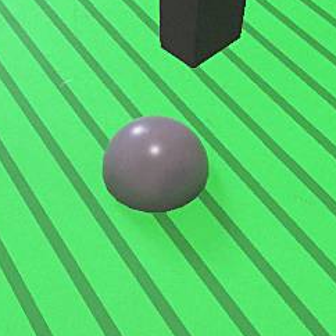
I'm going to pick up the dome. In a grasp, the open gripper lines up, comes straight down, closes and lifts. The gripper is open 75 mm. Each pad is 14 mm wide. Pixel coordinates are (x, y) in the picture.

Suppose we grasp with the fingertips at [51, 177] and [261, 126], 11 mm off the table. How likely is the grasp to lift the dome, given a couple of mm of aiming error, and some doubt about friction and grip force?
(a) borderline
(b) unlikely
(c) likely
a
